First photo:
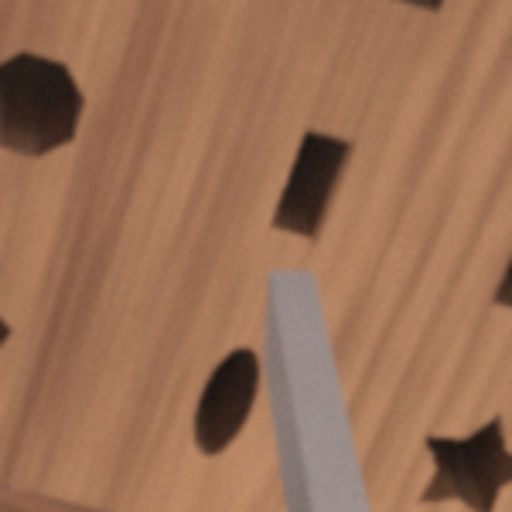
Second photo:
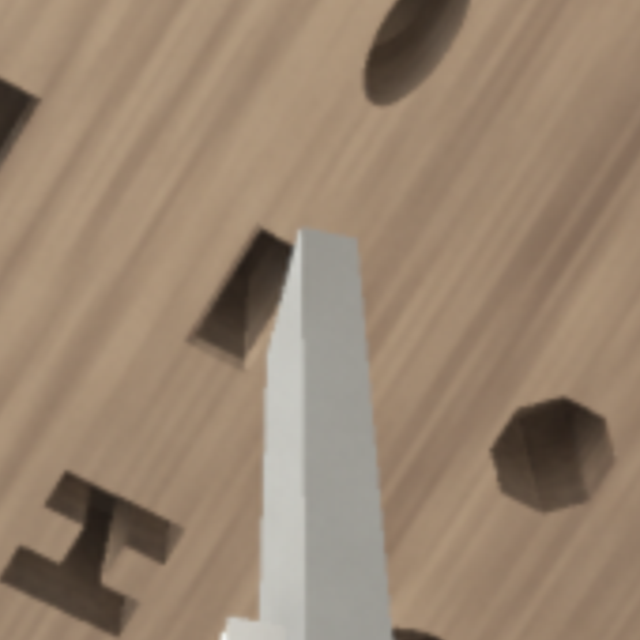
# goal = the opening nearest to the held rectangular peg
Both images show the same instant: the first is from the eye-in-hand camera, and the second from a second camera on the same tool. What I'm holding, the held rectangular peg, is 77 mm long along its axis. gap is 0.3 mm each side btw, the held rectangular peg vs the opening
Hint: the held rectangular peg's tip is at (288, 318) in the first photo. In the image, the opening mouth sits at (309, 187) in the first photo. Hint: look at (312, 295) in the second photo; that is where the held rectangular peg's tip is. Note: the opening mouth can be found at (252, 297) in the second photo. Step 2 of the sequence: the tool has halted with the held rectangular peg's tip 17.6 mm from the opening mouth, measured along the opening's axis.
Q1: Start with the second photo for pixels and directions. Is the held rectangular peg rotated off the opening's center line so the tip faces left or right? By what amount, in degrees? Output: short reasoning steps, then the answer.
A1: Tip at (312, 295)
30 mm back along its center line: (316, 474)
If it were straight, that would be at (316, 474)
The difference has a component of 0.0 px left
At about 14.1 px/mm, that's 0.0 / 14.1 = 0.0 mm
Its rear end leans asin(0.0 / 30) = 0° that way
=> 0°

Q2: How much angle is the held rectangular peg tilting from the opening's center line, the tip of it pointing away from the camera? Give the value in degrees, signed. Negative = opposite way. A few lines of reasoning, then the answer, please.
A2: Tip at (312, 295)
30 mm back along its center line: (316, 474)
If it were straight, that would be at (316, 474)
The difference has a component of 0.0 px toward the camera
At about 12.91 px/mm, that's 0.0 / 12.91 = 0.0 mm
Its rear end leans asin(0.0 / 30) = 0° that way
=> 0

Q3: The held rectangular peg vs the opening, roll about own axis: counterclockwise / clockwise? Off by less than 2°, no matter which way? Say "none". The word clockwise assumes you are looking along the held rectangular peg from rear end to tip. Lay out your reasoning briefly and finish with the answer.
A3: Across its tip, its midline runs from (283, 290) to (339, 301)
Matched to the opening, that would run from (287, 282) to (336, 308)
So it's rolled about 17° counterclockwise
=> Counterclockwise

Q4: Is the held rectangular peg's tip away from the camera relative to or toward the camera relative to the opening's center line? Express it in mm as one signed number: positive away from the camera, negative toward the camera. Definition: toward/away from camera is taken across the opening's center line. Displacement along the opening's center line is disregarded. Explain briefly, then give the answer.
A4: The second photo: tip at (312, 295), opening at (252, 297)
The first photo: tip at (288, 318), opening at (309, 187)
Let g be the gap along the axis, d the offset away from the second photo's camera, and s the offset to the right in the second photo
s ≈ 5.5 mm
In the second photo it looks -0.3 mm out along the axis: 0.41 g + 0.91 d - 0.03 s = -0.3
In the first photo it looks 13.8 mm out along the axis: 0.38 g - 0.92 d - 0.06 s = 13.8
Solving: g = 17.6 mm, d = -8.1 mm
=> -8.1
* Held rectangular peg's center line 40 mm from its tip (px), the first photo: (323, 500)
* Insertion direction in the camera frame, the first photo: [-0.01, -0.53, 0.85]
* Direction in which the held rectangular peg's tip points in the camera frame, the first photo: [-0.01, -0.53, 0.85]
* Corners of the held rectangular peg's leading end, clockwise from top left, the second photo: (300, 225), (357, 236), (323, 364), (267, 354)
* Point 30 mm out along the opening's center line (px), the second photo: (244, 455)
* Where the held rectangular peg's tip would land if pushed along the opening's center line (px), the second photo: (310, 218)
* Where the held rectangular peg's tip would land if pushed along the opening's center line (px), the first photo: (276, 257)

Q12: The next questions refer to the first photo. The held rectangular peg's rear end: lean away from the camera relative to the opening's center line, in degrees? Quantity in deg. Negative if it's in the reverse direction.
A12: 0
